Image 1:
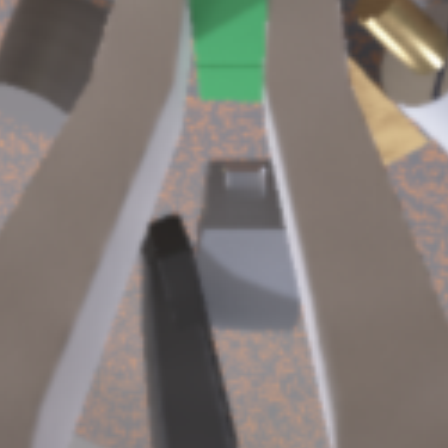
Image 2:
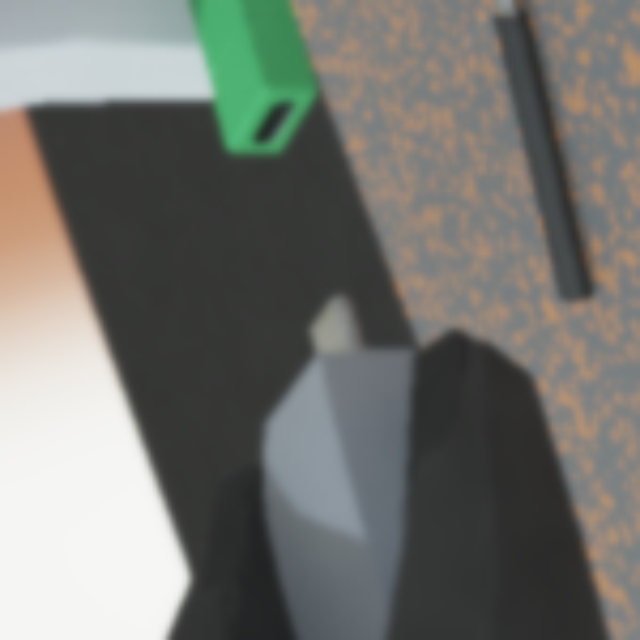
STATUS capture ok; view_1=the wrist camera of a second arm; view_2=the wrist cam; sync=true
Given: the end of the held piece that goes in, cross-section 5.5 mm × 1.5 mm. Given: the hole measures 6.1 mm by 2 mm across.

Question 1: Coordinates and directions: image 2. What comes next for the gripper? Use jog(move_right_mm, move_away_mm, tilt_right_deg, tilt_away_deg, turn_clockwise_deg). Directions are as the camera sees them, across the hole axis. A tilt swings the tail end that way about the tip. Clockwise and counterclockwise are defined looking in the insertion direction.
jog(0.0, -0.1, 0, 0, 0)

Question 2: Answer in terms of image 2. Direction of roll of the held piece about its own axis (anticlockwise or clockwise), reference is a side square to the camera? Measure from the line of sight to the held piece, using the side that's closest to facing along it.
Clockwise

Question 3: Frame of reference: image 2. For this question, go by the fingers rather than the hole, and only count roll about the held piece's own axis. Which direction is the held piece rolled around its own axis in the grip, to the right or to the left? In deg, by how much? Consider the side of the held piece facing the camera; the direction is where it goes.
23 degrees left
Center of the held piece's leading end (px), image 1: (244, 167)
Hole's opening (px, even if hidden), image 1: (238, 85)
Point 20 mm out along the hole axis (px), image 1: (246, 173)
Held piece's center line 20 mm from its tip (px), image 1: (251, 243)
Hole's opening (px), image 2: (273, 122)
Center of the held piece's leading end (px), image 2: (329, 314)
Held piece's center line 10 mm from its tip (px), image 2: (363, 425)
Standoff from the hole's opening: 18.6 mm
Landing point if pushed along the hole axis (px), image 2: (273, 123)
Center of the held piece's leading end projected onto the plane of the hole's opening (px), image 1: (237, 84)

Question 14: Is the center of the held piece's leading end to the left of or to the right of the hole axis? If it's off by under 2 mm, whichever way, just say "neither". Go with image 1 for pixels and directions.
neither
